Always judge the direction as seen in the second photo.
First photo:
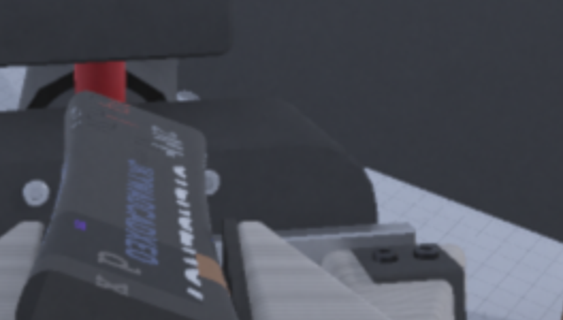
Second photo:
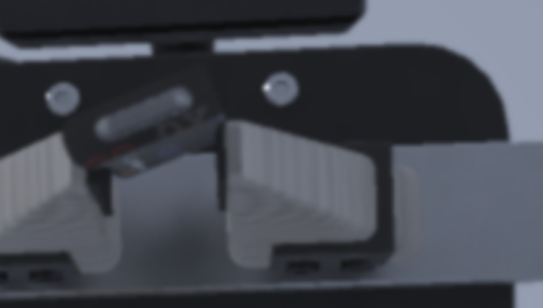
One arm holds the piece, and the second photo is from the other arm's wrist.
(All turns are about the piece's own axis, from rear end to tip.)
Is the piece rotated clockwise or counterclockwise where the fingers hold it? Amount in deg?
Counterclockwise, 20°
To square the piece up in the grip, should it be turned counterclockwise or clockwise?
Clockwise
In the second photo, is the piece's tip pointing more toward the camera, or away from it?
Toward
